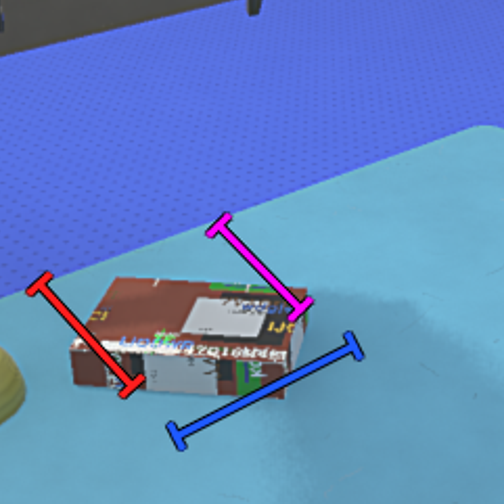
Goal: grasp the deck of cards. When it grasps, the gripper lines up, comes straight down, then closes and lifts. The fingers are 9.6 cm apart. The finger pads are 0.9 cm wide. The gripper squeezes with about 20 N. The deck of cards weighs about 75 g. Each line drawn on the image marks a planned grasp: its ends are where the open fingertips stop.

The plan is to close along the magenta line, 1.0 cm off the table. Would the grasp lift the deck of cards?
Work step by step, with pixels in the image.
Open fingertips: (218, 225) and (300, 309)
Way in: a finger hits the deck of cards at (305, 292).
Answer: No
